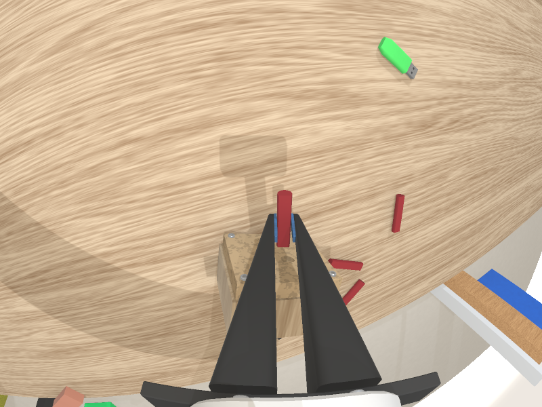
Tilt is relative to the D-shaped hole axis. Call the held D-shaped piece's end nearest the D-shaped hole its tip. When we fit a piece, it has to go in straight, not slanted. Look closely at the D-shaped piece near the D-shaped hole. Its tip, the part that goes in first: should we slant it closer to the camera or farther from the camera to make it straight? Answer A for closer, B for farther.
A

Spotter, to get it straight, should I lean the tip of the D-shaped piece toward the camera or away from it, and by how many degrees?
Toward the camera, 15°

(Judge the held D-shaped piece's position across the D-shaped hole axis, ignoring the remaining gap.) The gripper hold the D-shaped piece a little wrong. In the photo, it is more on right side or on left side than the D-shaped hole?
Left side

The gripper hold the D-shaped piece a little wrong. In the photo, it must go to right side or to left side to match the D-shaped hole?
Right side

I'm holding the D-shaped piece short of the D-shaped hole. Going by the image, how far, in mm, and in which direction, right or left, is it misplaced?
5 mm, left

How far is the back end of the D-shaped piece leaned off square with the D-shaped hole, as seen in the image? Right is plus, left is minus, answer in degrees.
-7°
